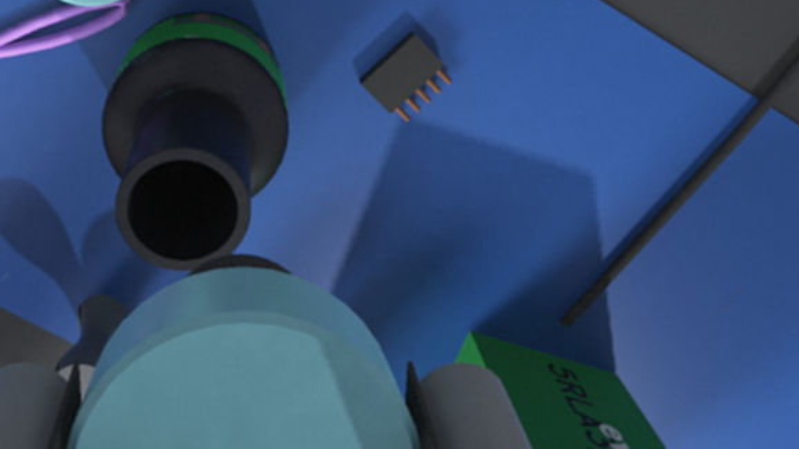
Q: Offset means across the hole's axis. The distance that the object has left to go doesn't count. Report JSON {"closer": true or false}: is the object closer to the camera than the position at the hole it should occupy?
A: {"closer": true}
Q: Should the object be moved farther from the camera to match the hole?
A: Yes
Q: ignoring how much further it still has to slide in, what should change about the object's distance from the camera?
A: make it farther
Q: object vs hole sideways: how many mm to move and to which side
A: 13.4 mm, left
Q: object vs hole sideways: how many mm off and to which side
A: 13.4 mm, right
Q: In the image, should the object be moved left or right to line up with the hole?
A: Left
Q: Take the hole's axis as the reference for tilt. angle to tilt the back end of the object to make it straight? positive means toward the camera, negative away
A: -12.6°
